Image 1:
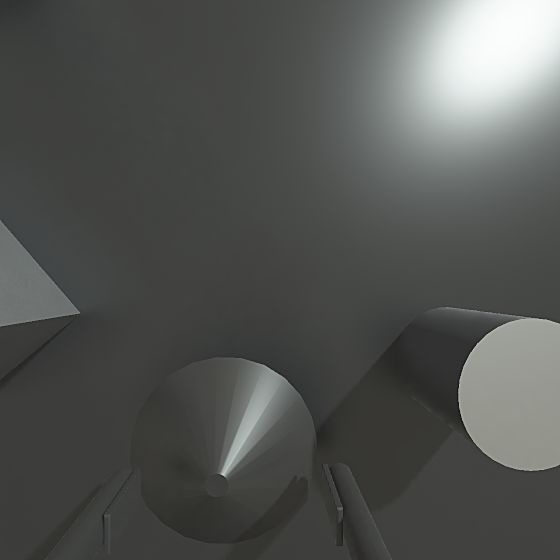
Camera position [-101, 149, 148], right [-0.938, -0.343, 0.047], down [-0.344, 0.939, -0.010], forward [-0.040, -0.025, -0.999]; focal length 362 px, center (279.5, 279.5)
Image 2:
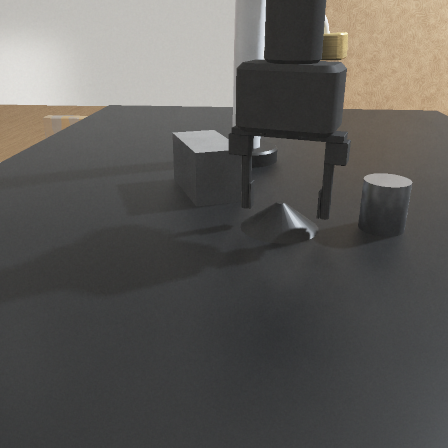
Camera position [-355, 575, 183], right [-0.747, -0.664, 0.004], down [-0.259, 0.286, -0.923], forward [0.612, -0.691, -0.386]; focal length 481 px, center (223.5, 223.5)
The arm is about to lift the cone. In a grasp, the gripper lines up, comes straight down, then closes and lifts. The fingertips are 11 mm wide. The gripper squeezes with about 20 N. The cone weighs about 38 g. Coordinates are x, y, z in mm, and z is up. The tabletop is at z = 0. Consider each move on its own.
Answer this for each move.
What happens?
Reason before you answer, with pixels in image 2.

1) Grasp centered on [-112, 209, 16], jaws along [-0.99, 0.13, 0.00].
Open fingertips: [263, 201] and [312, 219]
Their height above the table: 16 mm
Way in: clear.
The fingers overlap it by 10 mm from their tips.
They meet a corner or a slope.
That's too steep for friction to hold.
Answer: It slips out of the fingers as they lift.

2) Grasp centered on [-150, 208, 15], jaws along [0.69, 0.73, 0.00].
Open fingertips: [287, 221] and [355, 219]
Their height above the table: 15 mm
Way in: a finger hits the cone at [281, 219].
Answer: A finger hits the cone on the way in.
